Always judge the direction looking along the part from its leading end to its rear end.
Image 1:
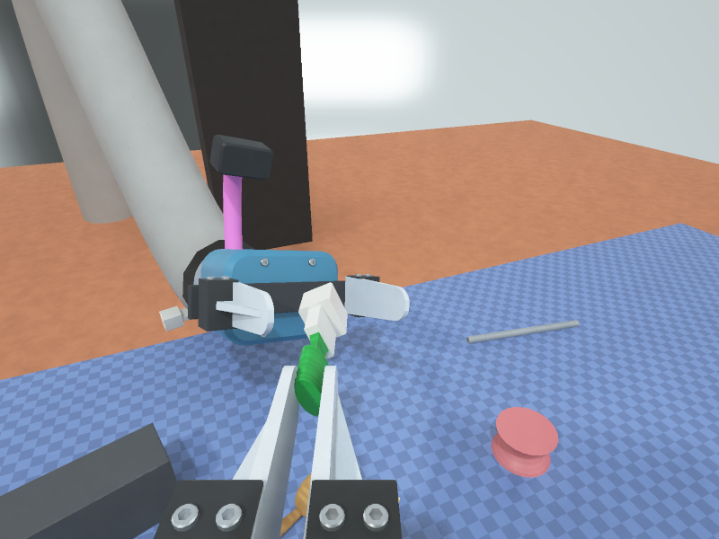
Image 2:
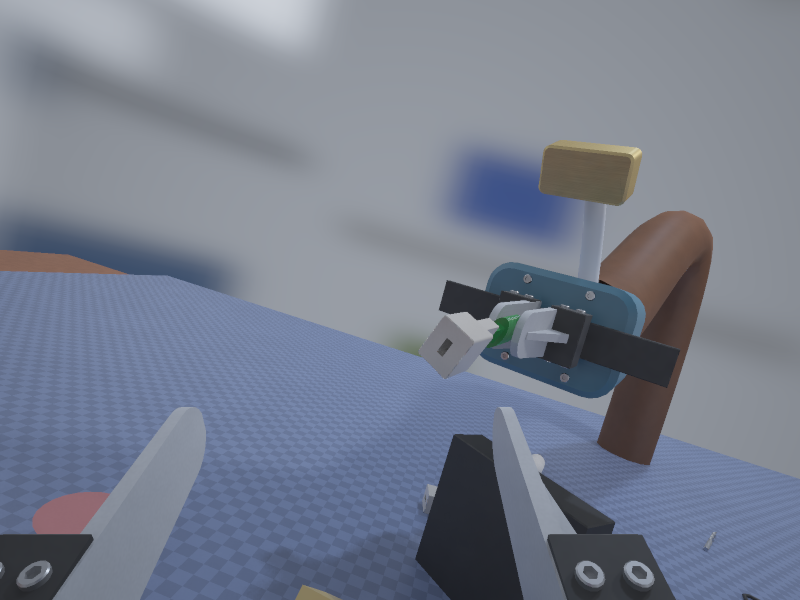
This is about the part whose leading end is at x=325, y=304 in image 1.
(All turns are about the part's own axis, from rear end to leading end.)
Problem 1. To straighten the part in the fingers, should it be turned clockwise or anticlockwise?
anticlockwise

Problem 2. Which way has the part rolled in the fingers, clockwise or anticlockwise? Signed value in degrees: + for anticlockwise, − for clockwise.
-24
